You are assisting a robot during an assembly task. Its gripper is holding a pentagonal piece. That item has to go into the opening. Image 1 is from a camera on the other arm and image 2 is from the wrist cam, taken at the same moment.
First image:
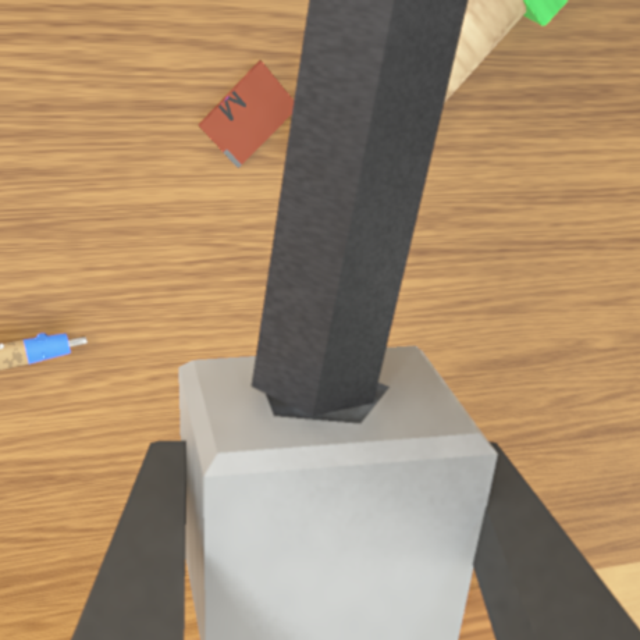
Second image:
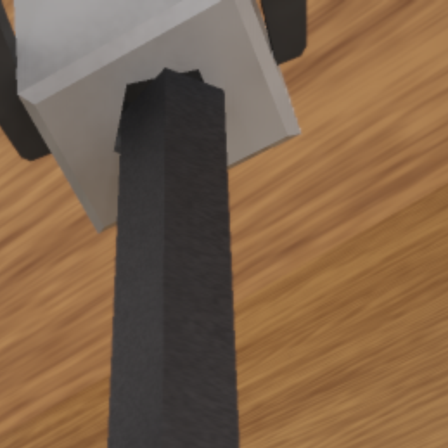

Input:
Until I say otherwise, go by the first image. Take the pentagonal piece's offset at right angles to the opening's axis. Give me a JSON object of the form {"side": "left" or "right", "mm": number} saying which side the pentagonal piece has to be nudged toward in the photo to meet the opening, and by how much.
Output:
{"side": "right", "mm": 1.4}
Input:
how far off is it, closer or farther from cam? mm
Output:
closer, 1.6 mm
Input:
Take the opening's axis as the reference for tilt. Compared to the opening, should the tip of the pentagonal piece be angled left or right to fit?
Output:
Right.
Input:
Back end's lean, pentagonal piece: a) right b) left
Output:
a
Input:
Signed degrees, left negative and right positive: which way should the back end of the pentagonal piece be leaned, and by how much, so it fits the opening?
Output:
-6.2°
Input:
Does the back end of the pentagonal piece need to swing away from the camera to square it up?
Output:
No
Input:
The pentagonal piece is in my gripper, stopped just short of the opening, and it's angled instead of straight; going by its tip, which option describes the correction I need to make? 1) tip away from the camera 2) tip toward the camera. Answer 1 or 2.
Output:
1
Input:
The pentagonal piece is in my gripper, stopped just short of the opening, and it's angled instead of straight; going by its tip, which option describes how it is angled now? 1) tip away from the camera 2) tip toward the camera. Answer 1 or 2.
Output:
2
